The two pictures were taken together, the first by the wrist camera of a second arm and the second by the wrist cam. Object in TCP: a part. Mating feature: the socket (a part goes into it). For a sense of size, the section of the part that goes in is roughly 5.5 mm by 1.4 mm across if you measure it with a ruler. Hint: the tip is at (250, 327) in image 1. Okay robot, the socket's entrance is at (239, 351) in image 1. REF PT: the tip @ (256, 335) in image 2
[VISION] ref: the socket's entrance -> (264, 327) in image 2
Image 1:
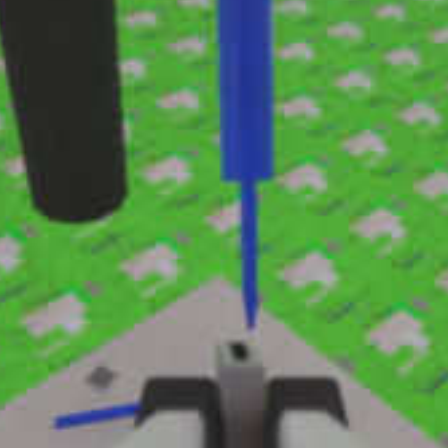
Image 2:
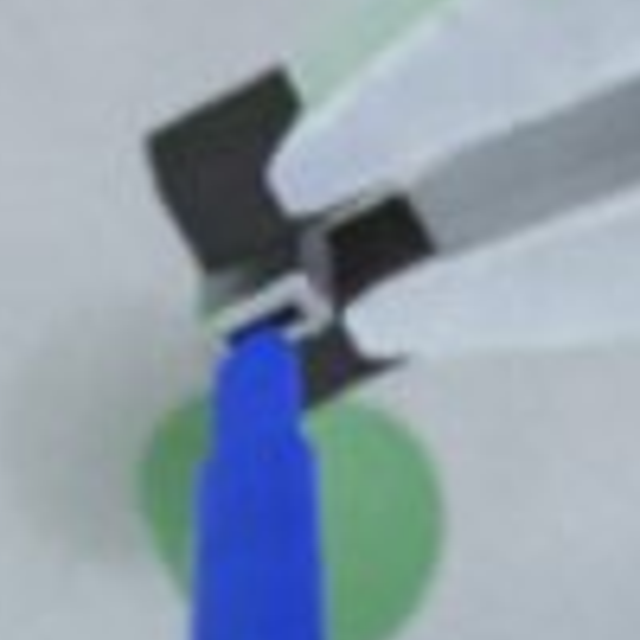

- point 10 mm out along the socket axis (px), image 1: (237, 258)
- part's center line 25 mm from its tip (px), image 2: (256, 573)
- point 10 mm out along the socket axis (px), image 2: (264, 409)
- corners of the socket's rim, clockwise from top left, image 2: (221, 336), (293, 298), (307, 317), (235, 355)
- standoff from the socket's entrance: 2.6 mm
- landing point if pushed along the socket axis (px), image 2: (256, 314)
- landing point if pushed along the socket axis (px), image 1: (250, 350)
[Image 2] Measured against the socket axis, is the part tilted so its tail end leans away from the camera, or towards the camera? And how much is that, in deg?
0°
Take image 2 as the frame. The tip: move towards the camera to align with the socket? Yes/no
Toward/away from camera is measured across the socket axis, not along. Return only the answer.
no
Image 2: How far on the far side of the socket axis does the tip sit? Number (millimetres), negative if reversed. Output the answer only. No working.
-1.1
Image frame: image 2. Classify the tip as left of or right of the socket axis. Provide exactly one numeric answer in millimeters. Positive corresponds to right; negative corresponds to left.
-0.5
